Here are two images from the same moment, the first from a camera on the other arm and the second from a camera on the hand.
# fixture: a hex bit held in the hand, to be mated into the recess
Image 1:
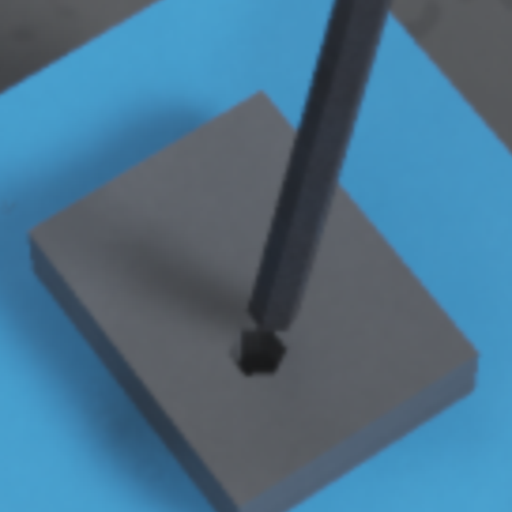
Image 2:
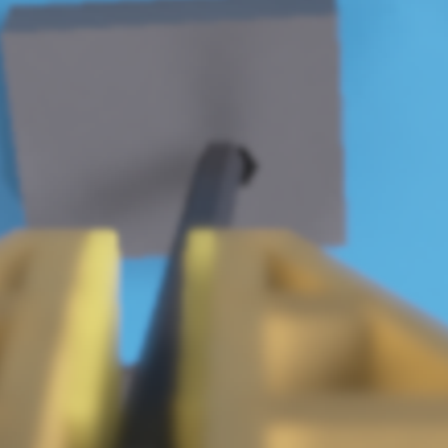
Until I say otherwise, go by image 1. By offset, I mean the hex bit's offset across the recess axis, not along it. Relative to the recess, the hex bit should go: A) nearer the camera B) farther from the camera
A
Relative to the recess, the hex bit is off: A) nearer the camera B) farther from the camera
B
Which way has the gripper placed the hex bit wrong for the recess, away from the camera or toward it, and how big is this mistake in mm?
Away from the camera, 1.7 mm.
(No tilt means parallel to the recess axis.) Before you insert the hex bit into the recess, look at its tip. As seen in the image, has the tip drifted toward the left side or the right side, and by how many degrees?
The left side, 10 degrees
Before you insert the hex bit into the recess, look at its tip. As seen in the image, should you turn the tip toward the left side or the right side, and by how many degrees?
The right side, 10 degrees
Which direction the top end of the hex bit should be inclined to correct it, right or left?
It should be inclined to the left.
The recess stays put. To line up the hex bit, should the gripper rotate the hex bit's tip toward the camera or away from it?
Rotate the tip 9° away from the camera.
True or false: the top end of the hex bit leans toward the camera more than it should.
False
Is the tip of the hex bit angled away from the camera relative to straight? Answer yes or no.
no
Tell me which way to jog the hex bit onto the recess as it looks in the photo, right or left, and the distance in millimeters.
Left, 1.0 millimeters
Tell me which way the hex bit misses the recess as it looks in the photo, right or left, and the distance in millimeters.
Right, 1.0 millimeters
